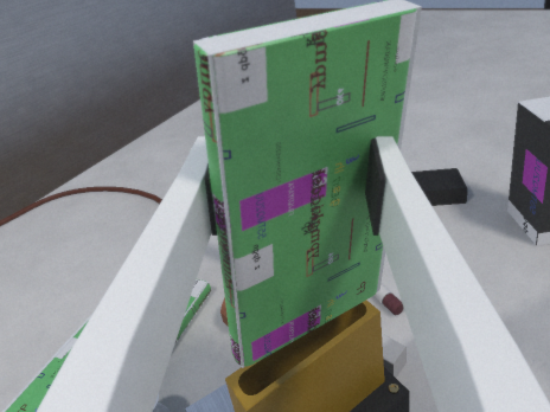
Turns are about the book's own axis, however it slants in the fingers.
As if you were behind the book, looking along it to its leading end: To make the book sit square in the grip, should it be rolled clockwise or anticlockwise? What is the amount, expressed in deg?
Clockwise, 32°
